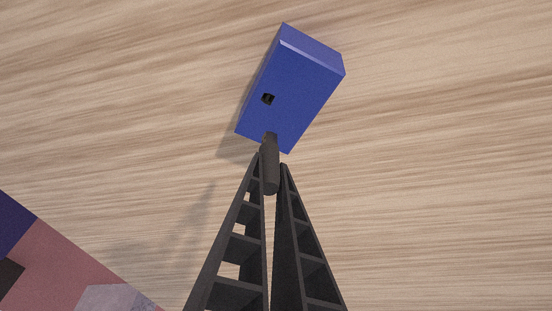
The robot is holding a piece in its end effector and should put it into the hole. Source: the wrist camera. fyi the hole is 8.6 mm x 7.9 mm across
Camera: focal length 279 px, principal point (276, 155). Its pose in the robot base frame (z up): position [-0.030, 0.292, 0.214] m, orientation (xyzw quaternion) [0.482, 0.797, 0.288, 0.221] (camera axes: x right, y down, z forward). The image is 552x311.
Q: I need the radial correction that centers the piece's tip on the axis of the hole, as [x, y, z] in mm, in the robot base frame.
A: [1.2, -5.0, 0.0]
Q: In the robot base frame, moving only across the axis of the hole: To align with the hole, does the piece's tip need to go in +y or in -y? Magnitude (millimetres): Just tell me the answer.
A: -y, 5.0 mm
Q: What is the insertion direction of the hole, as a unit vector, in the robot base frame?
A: [0.00, 0.00, -1.00]
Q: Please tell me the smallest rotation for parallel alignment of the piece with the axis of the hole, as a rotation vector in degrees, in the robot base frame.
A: [5, 2, 0]
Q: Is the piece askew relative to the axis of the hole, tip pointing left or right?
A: left
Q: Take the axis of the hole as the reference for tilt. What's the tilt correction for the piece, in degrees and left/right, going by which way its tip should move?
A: 5.2° right
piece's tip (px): (269, 136)
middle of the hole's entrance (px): (267, 98)
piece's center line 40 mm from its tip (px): (268, 184)
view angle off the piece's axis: 39.1°
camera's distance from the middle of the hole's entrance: 20.8 cm
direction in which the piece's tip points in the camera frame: [-0.01, -0.68, 0.73]
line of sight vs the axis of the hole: 31.5°
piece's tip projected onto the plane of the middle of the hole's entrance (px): (274, 100)
